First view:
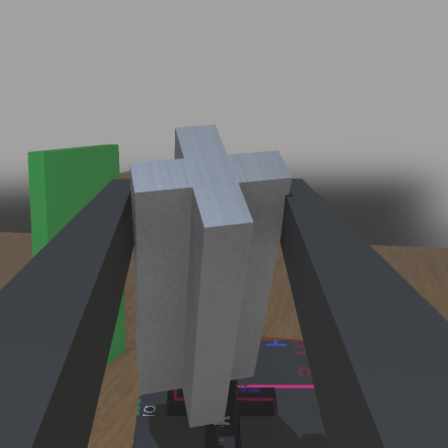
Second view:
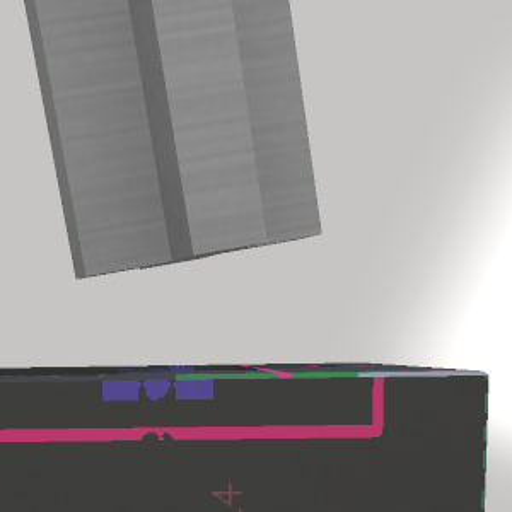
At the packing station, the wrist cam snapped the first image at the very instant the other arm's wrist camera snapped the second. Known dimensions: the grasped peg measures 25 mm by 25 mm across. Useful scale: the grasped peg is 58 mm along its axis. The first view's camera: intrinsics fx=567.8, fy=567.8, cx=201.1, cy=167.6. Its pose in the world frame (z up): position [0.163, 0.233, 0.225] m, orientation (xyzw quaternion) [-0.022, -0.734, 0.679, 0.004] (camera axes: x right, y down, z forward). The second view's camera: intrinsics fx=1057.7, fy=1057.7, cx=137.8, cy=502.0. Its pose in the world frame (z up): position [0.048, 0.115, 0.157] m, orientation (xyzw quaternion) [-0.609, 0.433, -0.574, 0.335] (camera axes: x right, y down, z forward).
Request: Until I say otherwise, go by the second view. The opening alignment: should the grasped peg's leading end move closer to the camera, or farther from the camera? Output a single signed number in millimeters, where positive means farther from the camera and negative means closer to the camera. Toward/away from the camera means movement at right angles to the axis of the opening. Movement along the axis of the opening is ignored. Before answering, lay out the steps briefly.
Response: The second view: tip at (197, 257), opening at (209, 367)
The first view: tip at (195, 370), opening at (221, 401)
Let g be the gap along the axis, d the offset away from the second view's camera, and s the offset to the right in the second view
s ≈ -1.2 mm
In the second view it looks 11.5 mm out along the axis: 1.0 g + 0.02 d = 11.5
In the first view it looks -6.0 mm across the axis (right is positive): -1.0 d + 0.01 s = -6.0
Solving: g = 11.4 mm, d = 6.0 mm
Answer: -6.0
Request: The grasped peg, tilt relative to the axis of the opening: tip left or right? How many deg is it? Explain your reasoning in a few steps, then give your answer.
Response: Tip at (197, 257)
20 mm back along its center line: (164, 56)
If it were straight, that would be at (196, 56)
The difference has a component of 31.3 px left
At about 9.88 px/mm, that's 31.3 / 9.88 = 3.2 mm
Its rear end leans asin(3.2 / 20) = 9° that way, so its tip points right
Answer: 9° right
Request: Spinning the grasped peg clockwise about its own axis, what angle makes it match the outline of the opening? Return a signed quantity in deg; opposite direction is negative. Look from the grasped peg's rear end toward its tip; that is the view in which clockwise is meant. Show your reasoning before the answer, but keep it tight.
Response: Across its tip, its midline runs from (80, 278) to (309, 237)
Matched to the opening, that would run from (79, 278) to (316, 235)
So it's rolled about 12° counterclockwise
Answer: 12
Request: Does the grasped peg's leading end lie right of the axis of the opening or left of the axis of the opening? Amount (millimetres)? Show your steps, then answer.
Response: Tip at (197, 257), opening at (209, 367)
Gap along the axis ≈ 11.4 mm
Pushed straight in, it lands at (198, 366)
Its miss has a component of 11.4 px left
Scale that way ≈ 9.71 px/mm
Offset = 11.4 / 9.71 = 1.2 mm
Answer: 1.2 mm left
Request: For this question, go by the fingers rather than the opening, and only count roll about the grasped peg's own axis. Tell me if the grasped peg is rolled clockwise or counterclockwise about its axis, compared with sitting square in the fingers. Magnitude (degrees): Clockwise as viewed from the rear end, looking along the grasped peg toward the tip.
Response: 12° counterclockwise
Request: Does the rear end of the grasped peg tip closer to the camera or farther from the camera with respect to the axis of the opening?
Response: closer
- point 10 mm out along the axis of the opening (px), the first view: (222, 371)
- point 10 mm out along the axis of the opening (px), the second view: (208, 266)
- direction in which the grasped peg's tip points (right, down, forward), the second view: [0.18, 0.96, 0.19]
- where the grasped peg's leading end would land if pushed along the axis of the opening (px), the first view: (195, 404)
